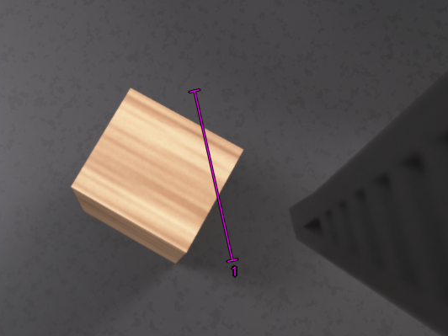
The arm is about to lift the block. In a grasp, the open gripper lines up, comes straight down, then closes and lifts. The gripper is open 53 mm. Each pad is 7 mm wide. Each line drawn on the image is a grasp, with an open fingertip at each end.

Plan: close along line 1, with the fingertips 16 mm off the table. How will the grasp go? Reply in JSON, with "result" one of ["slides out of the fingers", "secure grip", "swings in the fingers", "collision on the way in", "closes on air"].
{"result": "slides out of the fingers"}
